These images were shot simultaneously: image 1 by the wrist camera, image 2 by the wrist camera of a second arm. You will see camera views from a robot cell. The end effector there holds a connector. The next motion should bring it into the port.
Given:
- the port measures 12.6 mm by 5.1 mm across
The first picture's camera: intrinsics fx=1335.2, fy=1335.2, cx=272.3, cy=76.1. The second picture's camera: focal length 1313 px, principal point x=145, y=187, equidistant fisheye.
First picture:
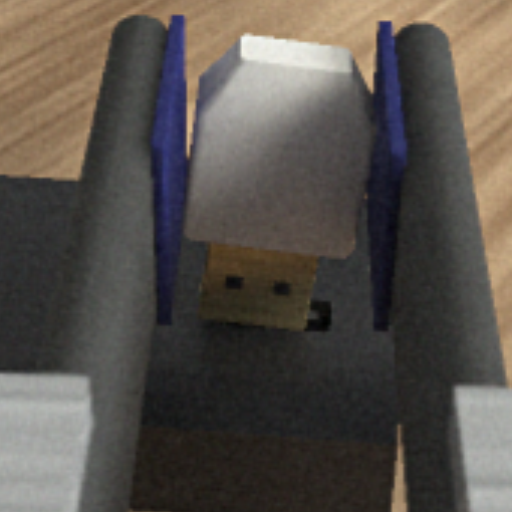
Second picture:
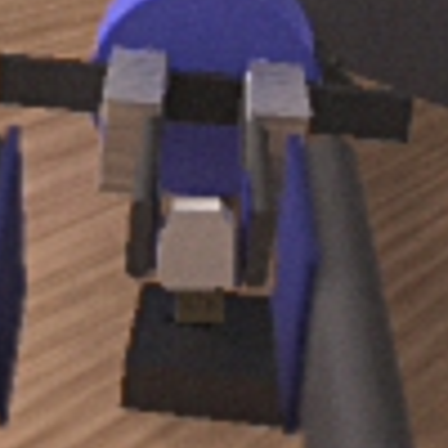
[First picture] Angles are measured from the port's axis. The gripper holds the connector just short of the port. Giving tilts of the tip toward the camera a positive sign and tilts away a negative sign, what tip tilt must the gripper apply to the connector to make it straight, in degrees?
-5°
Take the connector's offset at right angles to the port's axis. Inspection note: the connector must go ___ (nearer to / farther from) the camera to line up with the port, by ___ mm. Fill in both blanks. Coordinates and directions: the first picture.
Farther from, 1 mm
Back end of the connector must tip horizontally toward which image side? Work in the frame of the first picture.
Left
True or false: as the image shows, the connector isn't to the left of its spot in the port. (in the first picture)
False
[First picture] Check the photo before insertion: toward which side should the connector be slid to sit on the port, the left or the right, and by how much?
The right, 3 mm
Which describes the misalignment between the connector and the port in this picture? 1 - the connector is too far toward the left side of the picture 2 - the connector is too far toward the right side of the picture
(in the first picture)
1
